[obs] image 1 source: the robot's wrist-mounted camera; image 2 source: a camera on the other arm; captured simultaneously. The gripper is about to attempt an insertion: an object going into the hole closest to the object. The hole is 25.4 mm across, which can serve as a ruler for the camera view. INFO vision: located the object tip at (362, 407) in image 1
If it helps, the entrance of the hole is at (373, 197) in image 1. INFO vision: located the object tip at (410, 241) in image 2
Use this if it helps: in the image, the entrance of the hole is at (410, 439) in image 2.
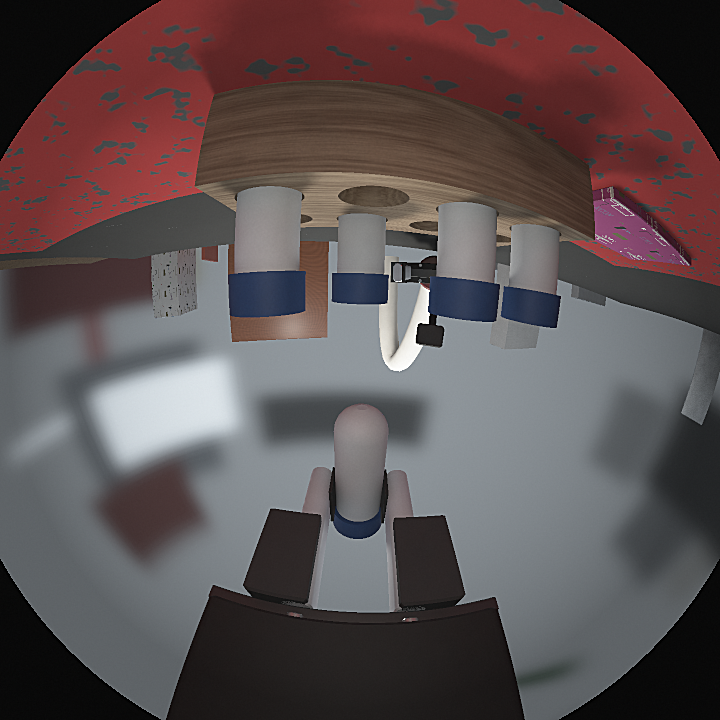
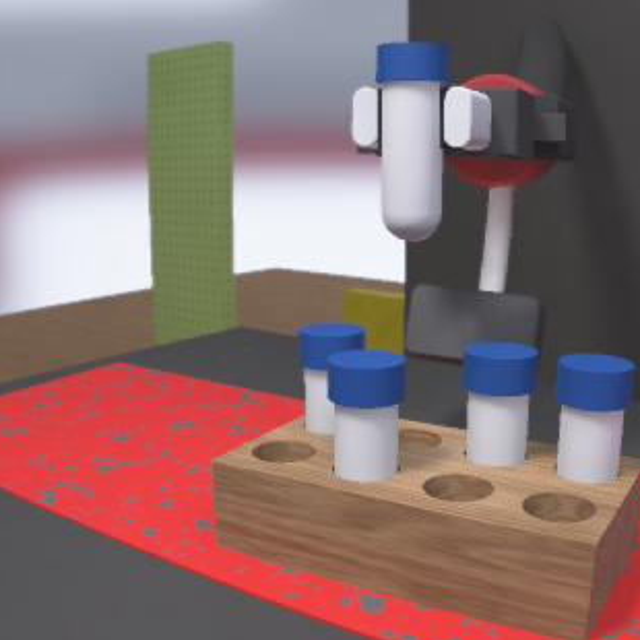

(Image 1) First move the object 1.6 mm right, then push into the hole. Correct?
Yes. It's already straight, so go ahead.
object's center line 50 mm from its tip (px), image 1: (358, 491)
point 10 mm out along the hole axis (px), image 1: (373, 223)
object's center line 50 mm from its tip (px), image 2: (412, 112)
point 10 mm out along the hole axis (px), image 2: (411, 416)
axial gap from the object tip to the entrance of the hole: 80.9 mm
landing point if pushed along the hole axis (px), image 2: (407, 438)
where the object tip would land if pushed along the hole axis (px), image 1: (369, 196)

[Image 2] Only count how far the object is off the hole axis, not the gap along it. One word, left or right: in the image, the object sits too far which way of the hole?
left

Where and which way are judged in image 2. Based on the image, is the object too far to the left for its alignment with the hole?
Yes
